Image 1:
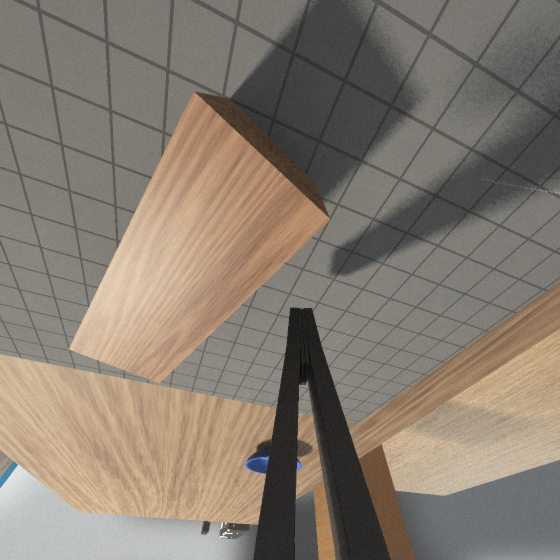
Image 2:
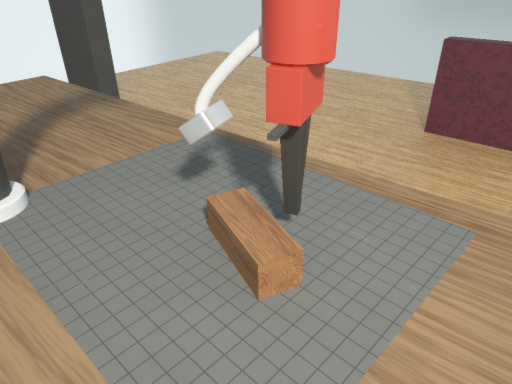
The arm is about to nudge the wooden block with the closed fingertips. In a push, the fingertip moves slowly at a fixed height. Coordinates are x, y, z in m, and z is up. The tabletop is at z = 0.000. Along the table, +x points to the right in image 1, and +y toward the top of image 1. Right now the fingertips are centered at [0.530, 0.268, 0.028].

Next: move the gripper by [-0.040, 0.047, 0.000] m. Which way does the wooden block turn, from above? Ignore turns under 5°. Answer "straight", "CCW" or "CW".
CCW

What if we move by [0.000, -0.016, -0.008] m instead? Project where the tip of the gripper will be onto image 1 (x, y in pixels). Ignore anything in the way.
[297, 328]

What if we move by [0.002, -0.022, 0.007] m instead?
[301, 355]
